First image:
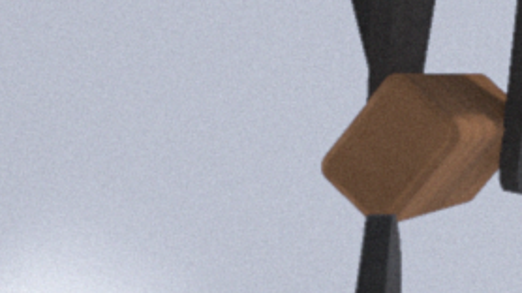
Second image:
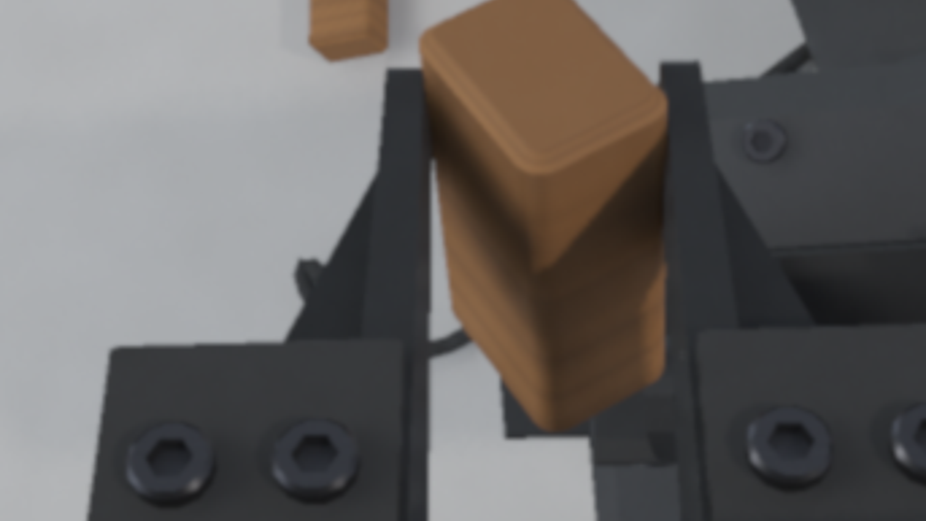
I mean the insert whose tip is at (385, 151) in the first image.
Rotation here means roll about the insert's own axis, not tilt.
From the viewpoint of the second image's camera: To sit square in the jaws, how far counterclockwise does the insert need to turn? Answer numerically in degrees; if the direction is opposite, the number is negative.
-31
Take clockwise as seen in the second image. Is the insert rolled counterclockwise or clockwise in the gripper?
counterclockwise
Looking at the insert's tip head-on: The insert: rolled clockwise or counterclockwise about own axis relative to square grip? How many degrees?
clockwise, 31°
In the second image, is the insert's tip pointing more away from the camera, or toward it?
away
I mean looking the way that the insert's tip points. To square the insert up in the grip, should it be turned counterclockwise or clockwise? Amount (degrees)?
clockwise, 31°
